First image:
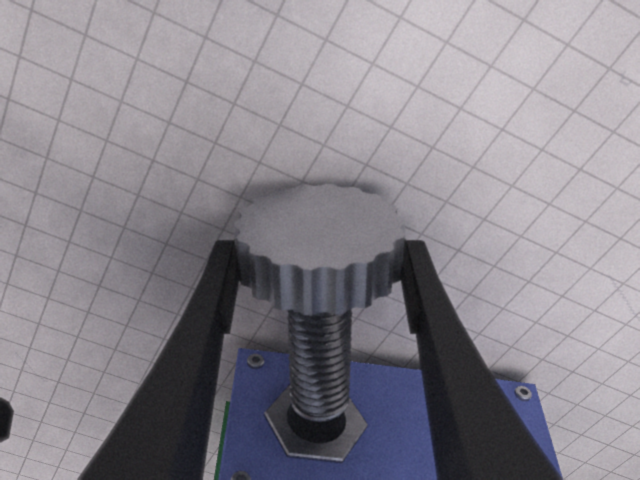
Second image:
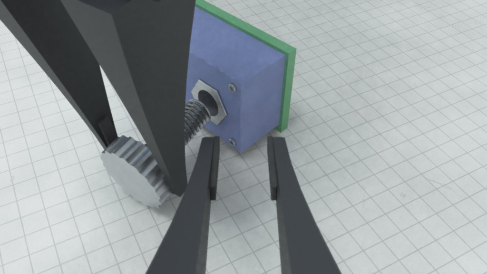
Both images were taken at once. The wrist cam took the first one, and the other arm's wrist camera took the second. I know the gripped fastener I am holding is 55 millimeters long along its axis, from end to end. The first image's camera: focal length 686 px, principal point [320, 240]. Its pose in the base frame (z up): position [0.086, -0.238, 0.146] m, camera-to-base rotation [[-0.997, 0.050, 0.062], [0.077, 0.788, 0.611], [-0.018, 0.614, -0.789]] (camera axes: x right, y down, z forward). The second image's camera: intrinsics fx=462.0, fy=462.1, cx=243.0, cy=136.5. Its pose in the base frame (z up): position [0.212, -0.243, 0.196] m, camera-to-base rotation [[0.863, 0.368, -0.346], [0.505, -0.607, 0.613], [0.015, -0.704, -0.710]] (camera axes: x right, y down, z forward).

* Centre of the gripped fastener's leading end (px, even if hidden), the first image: [319, 400]
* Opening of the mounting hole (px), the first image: [316, 417]
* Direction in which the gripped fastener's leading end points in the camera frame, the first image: [0.00, 0.85, 0.52]
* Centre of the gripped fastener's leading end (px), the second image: [200, 109]
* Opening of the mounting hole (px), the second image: [208, 103]
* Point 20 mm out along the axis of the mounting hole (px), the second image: [180, 121]
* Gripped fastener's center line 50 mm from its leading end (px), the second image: [137, 173]
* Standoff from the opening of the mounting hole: 5.8 mm
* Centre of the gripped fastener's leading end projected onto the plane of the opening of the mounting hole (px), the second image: [208, 104]
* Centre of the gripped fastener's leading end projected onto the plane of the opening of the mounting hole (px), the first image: [316, 414]
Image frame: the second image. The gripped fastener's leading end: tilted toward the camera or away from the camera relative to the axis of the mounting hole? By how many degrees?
Away, 1°
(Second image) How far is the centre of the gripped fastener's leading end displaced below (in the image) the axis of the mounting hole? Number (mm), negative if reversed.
0.7
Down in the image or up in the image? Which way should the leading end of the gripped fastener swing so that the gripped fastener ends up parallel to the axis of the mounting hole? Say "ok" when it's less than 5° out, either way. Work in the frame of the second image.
Down
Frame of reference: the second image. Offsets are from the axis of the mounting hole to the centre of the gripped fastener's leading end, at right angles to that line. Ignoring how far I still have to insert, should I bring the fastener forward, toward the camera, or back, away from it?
I should bring it forward.
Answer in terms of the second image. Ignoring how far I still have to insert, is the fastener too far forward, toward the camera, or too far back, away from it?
It's too far back.
